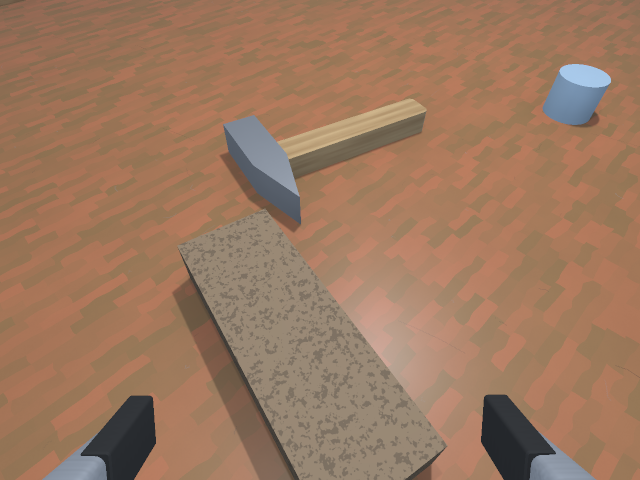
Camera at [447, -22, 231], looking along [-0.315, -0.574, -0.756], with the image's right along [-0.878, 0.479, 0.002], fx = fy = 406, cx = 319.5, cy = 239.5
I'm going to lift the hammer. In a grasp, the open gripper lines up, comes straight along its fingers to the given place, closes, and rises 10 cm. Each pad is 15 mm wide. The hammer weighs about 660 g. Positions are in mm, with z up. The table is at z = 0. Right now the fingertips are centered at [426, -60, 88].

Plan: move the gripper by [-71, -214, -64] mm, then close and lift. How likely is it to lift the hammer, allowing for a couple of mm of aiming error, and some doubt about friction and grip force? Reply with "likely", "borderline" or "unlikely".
borderline

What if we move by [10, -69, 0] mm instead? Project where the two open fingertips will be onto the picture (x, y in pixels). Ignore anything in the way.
[92, 281] and [349, 281]

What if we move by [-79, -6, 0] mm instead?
[346, 309] and [616, 308]

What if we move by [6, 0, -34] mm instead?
[166, 455] and [444, 454]

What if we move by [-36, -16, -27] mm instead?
[249, 364] and [499, 364]

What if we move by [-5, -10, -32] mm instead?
[184, 417] and [450, 417]

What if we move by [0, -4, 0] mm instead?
[152, 408] and [473, 407]

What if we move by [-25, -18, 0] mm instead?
[209, 344] and [498, 343]
